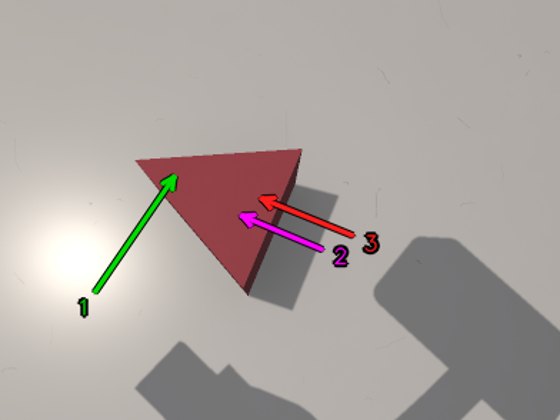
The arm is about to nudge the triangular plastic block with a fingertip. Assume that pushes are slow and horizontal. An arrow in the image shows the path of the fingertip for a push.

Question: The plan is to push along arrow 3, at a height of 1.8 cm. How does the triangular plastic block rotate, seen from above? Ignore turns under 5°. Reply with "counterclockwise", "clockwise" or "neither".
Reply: counterclockwise
